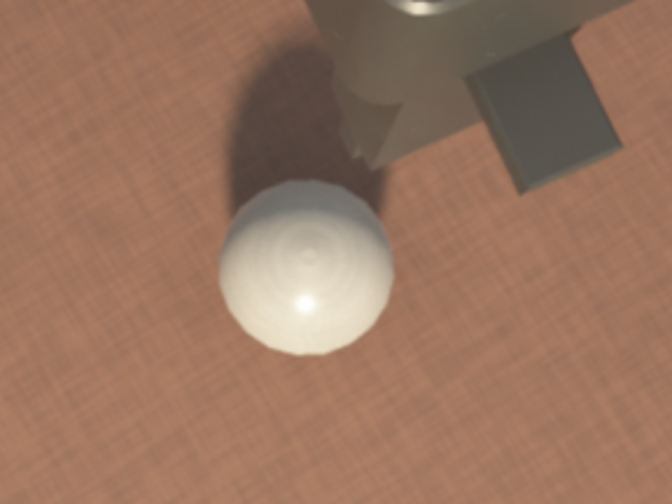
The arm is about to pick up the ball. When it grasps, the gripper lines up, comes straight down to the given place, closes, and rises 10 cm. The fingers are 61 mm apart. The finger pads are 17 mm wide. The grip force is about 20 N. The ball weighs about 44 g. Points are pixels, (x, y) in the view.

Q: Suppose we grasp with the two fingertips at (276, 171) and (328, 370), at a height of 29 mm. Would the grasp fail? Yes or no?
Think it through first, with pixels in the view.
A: Way in: clear.
The fingers overlap it by 23 mm from their tips.
Width at the pads: 51 mm
Once gripped, the pads press on it about 10° from head-on.
Weight: about 44 g
Center of mass: (305, 266), 2 mm horizontally from the middle of where it's gripped
The pads can hold that.
Answer: No
